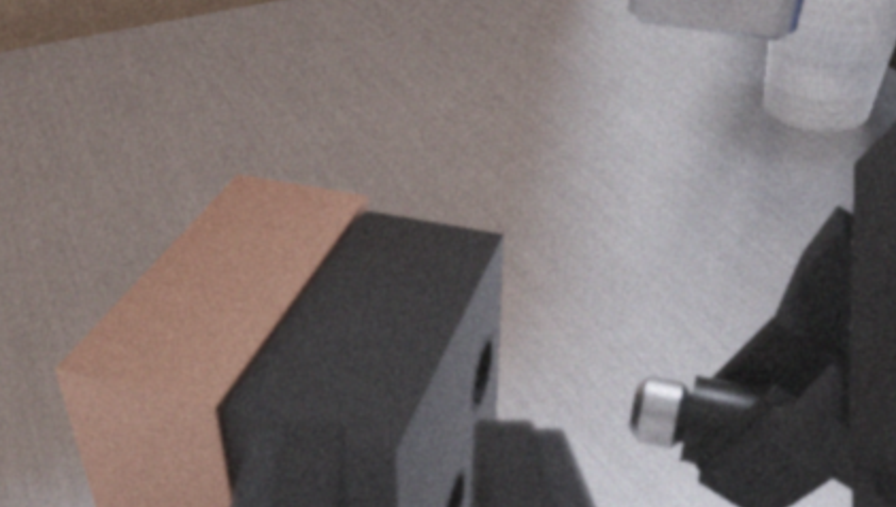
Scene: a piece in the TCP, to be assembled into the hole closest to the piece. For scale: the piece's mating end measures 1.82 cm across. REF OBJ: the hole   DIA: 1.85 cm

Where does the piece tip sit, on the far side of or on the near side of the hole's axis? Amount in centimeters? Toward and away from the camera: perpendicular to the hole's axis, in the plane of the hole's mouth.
Hard to tell from this view: probably between 0.20 cm to the near side and 1.10 cm to the far side. A closer look or another angle would help.
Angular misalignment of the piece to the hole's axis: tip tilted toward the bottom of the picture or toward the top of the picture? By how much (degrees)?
0 degrees
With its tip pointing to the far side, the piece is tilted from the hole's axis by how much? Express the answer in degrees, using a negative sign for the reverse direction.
0
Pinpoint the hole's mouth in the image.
(482, 373)
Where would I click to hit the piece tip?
(633, 405)
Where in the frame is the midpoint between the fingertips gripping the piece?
(739, 444)
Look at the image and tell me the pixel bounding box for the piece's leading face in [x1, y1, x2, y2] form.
[628, 382, 638, 429]
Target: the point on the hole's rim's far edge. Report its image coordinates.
(489, 374)
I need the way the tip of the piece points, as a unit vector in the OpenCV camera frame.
[-0.93, -0.18, 0.31]
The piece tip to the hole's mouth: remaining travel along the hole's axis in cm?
4.15 cm
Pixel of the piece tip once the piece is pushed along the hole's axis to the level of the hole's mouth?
(482, 373)
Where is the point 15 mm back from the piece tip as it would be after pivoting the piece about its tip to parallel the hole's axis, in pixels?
(691, 418)
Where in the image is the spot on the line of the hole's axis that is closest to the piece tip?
(633, 405)
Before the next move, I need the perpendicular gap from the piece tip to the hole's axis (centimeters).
0.00
